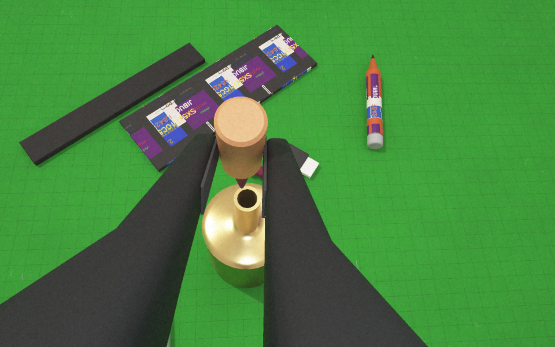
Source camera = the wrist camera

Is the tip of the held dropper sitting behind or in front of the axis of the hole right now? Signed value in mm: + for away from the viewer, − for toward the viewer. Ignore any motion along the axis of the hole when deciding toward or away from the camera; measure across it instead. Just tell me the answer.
-6
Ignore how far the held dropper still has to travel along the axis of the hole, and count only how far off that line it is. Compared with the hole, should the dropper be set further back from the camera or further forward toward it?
Further back
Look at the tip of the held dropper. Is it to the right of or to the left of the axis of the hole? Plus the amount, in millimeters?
3 mm left
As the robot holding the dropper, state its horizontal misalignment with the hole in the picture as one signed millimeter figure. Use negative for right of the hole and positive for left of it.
+3 mm
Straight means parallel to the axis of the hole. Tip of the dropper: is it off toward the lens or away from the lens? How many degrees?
Away from the lens, 9°
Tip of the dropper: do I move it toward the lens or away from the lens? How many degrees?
Toward the lens, 9°
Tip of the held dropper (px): (241, 186)
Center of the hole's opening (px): (247, 198)
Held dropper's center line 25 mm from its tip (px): (241, 172)
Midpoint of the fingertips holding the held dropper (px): (241, 145)
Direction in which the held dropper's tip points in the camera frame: [-0.08, 0.25, 0.97]
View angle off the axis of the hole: 20°
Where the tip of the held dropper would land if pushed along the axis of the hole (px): (242, 209)
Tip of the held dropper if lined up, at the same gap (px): (247, 173)
